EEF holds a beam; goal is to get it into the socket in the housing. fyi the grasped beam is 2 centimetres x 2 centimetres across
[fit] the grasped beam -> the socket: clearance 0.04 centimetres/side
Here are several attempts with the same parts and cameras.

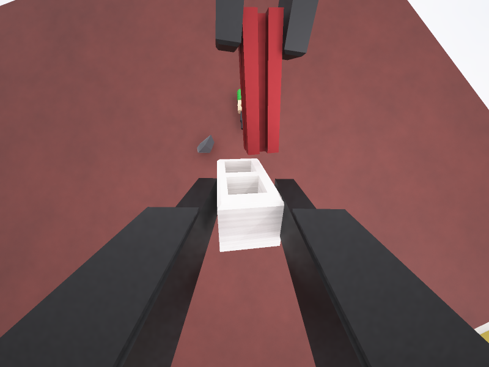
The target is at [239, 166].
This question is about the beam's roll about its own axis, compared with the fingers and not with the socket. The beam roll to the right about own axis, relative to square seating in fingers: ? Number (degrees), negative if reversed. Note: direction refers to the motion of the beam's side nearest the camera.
-0.5
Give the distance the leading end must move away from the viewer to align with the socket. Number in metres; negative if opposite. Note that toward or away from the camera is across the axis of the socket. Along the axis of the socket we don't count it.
-0.003
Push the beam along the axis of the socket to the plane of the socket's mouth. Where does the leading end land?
[259, 165]
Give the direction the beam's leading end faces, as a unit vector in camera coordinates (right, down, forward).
[0.05, 0.90, 0.43]
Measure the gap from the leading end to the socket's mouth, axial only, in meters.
0.011 m

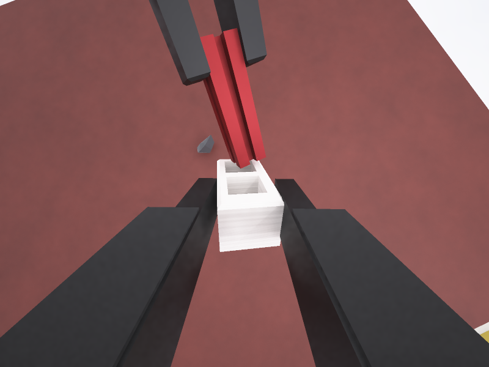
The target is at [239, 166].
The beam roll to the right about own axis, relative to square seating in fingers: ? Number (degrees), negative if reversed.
0.0
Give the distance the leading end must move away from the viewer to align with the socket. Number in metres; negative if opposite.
-0.005
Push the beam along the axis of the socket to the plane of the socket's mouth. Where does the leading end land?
[247, 163]
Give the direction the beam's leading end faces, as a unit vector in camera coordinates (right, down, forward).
[0.27, 0.82, 0.51]
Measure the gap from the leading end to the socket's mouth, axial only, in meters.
0.004 m

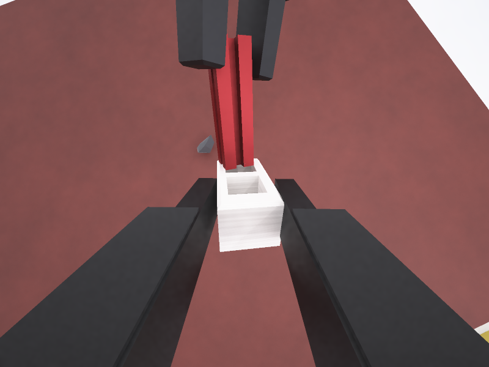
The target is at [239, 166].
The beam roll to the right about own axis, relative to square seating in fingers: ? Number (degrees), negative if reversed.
-21.6
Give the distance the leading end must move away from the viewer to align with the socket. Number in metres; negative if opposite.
-0.002
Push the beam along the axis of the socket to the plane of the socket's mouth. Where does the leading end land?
[235, 164]
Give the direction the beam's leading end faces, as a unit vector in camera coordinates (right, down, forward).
[0.04, 0.89, 0.44]
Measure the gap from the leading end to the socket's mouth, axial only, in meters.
0.001 m

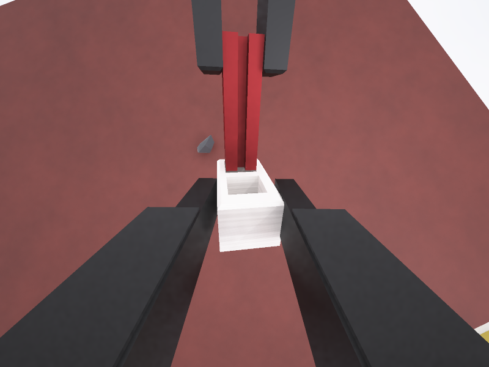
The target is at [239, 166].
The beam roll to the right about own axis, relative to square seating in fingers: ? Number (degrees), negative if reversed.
0.0
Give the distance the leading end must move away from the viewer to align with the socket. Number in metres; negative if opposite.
0.000
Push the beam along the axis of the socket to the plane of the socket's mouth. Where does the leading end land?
[239, 166]
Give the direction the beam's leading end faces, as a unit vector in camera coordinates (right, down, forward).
[-0.02, 0.88, 0.47]
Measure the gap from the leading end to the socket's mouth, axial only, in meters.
0.001 m

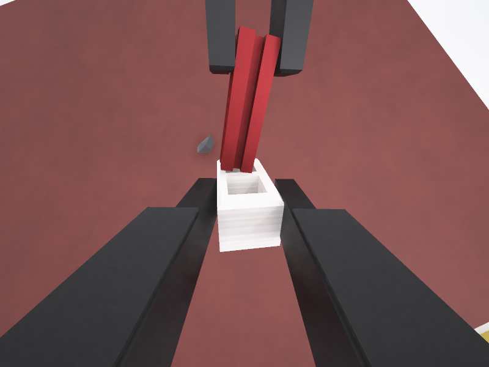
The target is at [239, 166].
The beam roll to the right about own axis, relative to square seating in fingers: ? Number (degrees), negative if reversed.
0.0
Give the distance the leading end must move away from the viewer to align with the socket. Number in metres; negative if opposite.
0.004
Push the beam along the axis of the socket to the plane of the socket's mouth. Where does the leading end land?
[234, 168]
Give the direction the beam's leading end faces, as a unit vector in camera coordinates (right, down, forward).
[-0.18, 0.88, 0.44]
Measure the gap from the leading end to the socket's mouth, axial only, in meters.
0.002 m

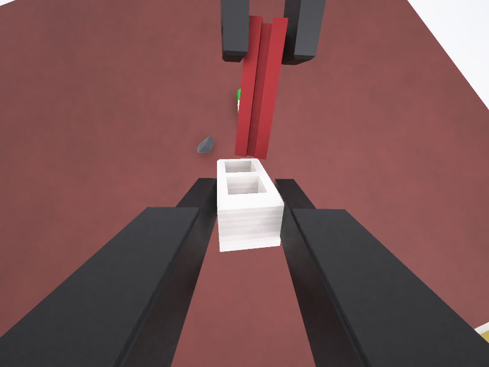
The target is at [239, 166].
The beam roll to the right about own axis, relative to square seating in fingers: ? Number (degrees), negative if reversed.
-16.3
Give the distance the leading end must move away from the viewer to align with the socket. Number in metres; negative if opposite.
0.001
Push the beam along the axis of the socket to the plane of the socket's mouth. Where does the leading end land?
[251, 167]
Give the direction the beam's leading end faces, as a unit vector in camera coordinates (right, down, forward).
[-0.11, 0.94, 0.33]
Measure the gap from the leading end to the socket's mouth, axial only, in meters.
0.009 m

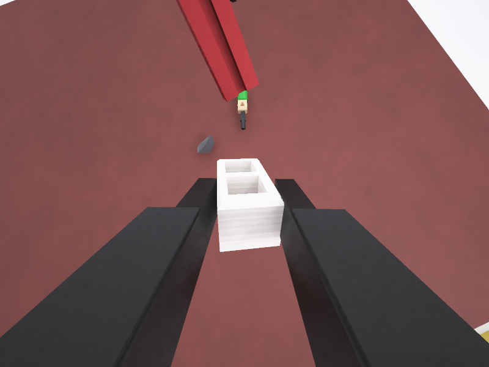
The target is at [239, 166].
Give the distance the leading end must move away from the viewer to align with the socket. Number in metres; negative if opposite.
-0.005
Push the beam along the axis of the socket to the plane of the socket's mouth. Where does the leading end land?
[239, 163]
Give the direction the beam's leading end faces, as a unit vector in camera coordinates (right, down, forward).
[0.42, 0.73, 0.54]
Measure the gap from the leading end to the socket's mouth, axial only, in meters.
0.046 m

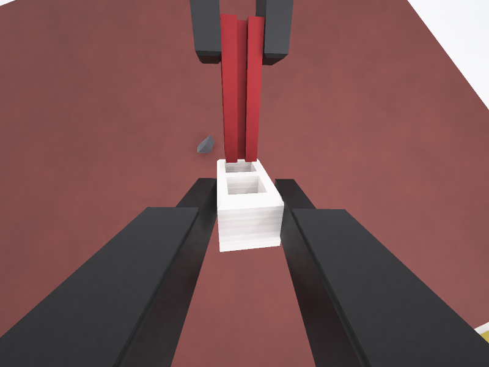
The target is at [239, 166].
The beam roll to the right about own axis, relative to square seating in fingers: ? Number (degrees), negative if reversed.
0.0
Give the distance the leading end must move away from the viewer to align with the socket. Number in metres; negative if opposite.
0.000
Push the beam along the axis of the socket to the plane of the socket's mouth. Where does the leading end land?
[239, 166]
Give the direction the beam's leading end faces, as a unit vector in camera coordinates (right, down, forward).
[-0.02, 0.88, 0.48]
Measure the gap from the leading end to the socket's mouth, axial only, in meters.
0.007 m
